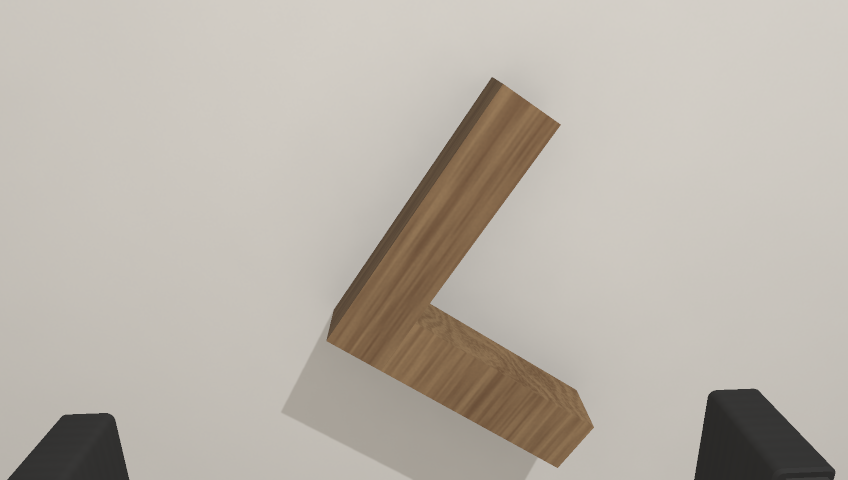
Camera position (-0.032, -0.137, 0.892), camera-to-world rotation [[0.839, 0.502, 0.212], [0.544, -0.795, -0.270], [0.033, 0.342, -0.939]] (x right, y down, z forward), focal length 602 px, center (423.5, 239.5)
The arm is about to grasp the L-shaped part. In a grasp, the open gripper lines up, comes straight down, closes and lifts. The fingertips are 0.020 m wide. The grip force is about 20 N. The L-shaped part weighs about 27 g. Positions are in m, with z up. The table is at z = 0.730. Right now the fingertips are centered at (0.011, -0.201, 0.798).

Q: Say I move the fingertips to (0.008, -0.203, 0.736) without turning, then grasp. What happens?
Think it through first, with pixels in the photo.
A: Open fingertips: (205, 314) and (586, 301)
Their height above the table: 0.006 m
Way in: clear.
The fingers overlap it by 0.012 m from their tips.
Width at the pads: 0.036 m
Once gripped, the pads press on it about 20° from head-on.
Weight: about 27 g
Center of mass: (458, 298), 0.019 m horizontally from the middle of where it's gripped
The pads can hold that.
Answer: It's held firmly, and lifts cleanly.

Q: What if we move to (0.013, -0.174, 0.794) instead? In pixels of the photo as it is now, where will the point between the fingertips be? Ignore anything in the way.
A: (501, 337)

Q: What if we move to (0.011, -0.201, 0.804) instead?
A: (417, 476)
